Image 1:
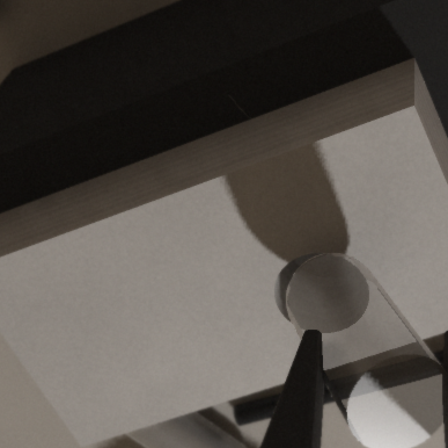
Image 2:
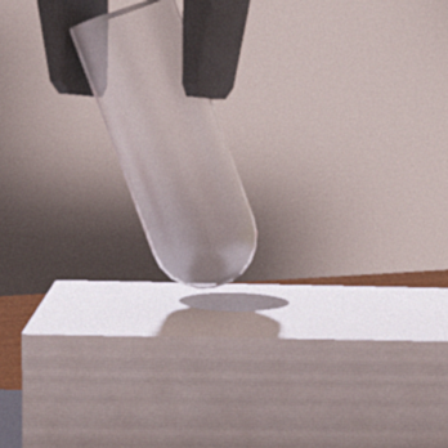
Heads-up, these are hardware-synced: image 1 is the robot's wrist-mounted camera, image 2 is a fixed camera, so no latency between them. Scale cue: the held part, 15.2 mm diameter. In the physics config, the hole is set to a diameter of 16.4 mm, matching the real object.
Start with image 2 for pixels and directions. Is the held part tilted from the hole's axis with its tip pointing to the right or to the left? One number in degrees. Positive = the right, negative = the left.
+21
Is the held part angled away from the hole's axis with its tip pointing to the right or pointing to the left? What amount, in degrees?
right, 21°
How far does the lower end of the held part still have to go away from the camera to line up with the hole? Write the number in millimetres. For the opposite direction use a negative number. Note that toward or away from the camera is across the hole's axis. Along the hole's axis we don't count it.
+4.3
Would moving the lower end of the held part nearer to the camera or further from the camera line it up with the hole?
further
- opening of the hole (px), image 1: [321, 294]
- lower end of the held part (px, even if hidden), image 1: [320, 280]
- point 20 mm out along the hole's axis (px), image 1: [312, 364]
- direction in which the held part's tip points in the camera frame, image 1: [-0.32, -0.40, 0.86]
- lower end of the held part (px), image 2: [221, 284]
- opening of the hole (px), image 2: [234, 301]
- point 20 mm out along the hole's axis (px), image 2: [237, 165]
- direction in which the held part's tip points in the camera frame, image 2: [0.32, 0.93, 0.19]
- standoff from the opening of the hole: 3.2 mm
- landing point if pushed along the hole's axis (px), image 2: [221, 306]
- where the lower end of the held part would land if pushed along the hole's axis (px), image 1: [321, 270]
